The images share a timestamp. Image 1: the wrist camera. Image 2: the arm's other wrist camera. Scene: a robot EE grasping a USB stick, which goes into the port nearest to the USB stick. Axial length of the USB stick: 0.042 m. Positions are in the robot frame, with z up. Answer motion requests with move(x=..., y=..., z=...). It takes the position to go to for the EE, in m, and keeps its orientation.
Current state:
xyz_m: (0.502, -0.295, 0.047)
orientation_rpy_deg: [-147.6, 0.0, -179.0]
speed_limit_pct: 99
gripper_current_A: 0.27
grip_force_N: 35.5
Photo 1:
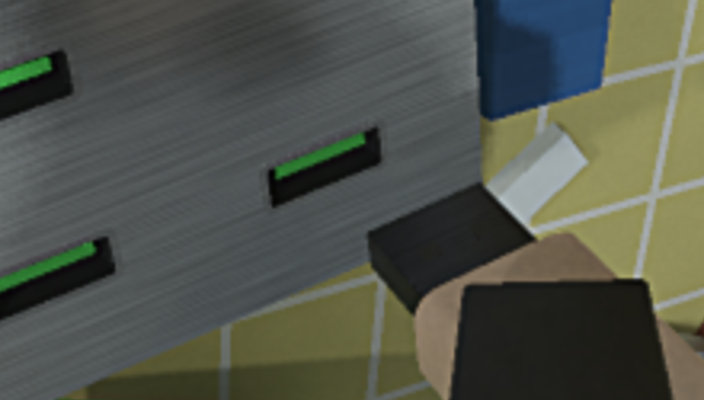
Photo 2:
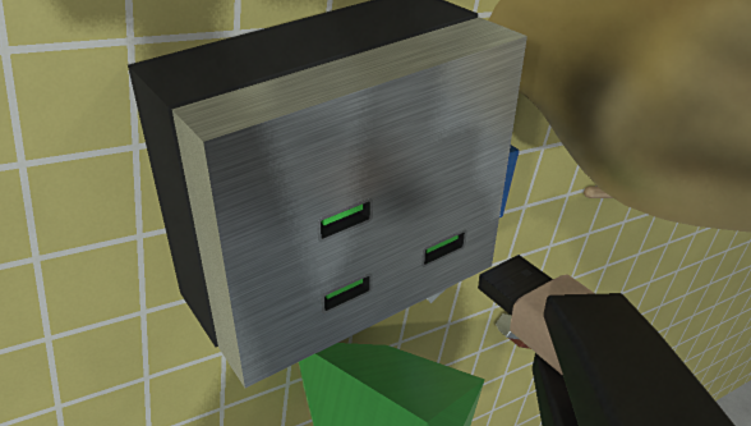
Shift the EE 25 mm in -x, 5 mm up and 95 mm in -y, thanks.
move(x=0.477, y=-0.390, z=0.052)

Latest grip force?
35.5 N

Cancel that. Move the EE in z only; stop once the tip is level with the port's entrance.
move(x=0.502, y=-0.295, z=0.032)
